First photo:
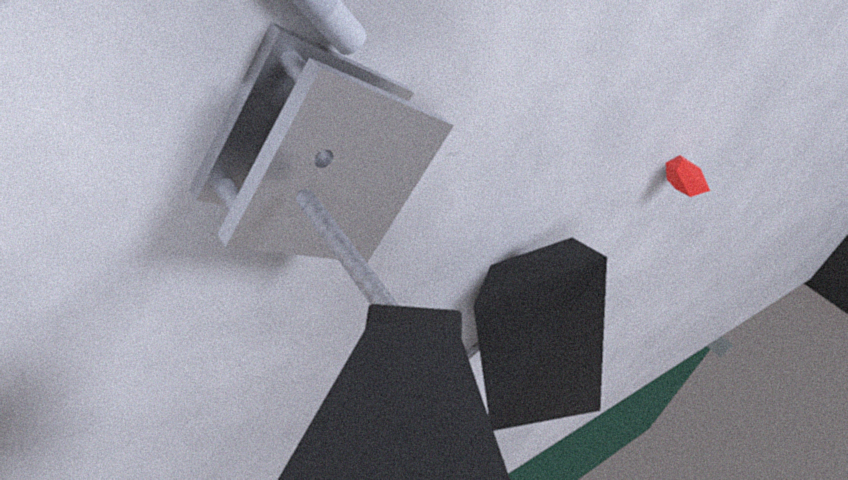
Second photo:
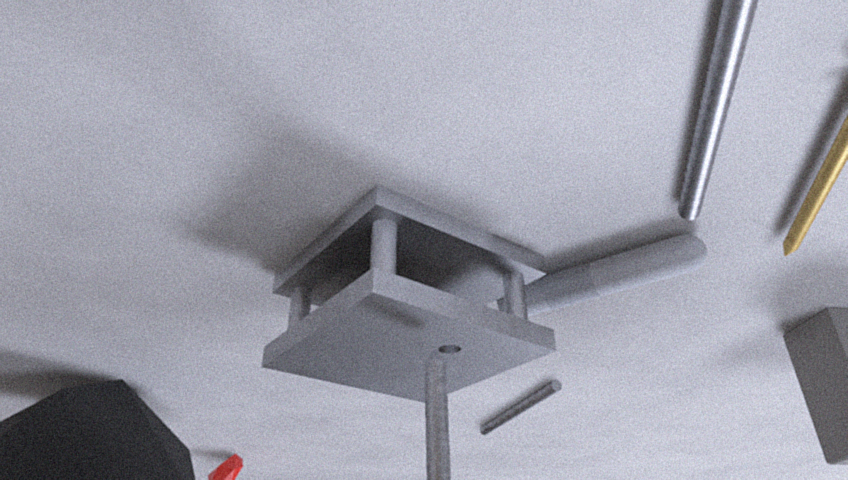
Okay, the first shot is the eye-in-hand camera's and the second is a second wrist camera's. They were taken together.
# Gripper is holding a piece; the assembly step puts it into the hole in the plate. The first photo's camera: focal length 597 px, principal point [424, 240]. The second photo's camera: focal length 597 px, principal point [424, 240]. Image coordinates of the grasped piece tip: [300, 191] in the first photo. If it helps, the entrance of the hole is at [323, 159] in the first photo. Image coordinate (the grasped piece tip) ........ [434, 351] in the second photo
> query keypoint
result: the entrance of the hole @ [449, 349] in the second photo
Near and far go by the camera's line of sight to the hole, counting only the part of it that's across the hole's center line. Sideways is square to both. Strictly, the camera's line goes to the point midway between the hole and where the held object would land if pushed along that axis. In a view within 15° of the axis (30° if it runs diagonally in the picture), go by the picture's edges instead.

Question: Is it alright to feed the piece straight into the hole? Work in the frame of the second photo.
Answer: No. Tilt the piece's rear end 2° farther from the camera, pivoting on its leading end. Move the piece 3 mm right and 9 mm farther from the camera. Then guide it straight in.
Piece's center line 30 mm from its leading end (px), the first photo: [362, 275]
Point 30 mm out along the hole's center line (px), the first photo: [393, 235]
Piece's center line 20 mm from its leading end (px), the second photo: [438, 454]
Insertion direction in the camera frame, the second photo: [-0.01, -0.85, 0.53]
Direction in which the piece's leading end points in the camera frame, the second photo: [-0.02, -0.83, 0.56]
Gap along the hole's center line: 4 mm
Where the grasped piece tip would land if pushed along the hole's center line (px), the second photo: [434, 333]
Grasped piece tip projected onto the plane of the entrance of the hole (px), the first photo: [293, 182]
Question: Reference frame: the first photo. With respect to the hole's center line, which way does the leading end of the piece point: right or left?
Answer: Right
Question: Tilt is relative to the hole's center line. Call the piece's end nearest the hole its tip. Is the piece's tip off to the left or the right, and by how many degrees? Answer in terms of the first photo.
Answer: The right, 2°
